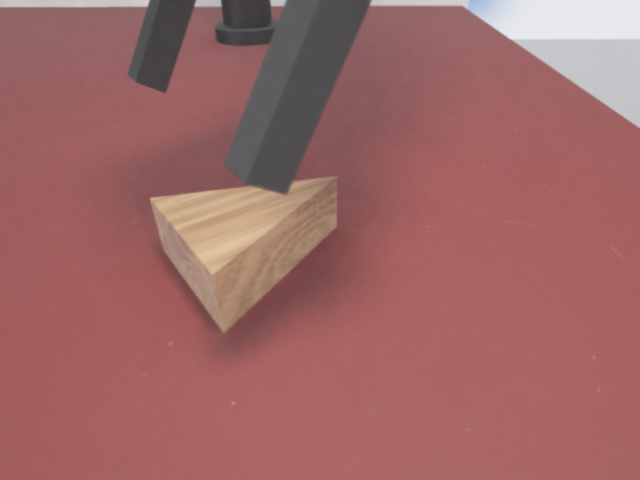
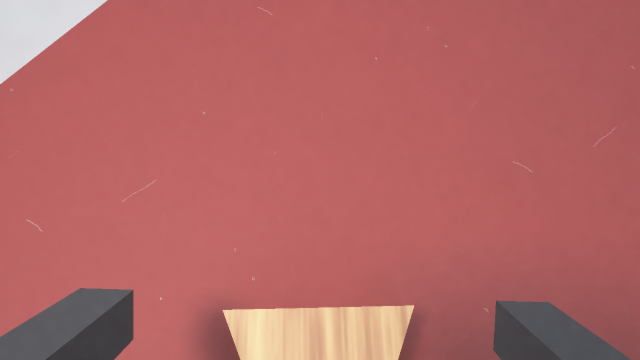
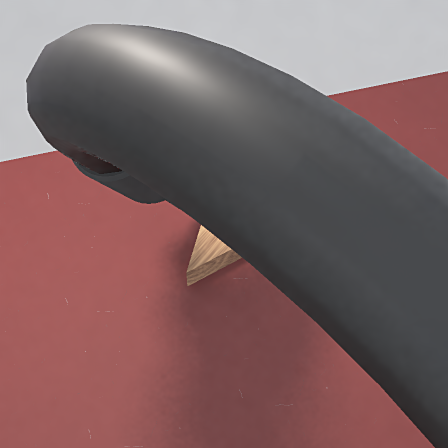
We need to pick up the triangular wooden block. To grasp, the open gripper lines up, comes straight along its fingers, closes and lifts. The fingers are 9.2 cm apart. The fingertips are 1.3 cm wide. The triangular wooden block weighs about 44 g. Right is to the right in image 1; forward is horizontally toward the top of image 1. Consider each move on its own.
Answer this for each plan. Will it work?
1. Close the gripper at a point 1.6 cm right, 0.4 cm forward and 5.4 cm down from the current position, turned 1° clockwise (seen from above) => Yes
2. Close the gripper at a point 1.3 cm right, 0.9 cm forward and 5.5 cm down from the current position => Yes
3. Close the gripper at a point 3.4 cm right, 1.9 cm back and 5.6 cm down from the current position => No
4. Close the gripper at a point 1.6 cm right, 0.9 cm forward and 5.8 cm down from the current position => Yes
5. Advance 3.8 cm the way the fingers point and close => No
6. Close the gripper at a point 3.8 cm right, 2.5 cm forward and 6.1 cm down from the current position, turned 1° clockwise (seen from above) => Yes
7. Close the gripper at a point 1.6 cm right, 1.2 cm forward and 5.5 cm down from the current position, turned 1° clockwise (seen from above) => Yes
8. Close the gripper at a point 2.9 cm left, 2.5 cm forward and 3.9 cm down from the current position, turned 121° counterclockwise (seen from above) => No
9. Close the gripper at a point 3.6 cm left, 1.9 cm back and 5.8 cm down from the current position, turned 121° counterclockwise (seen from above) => No
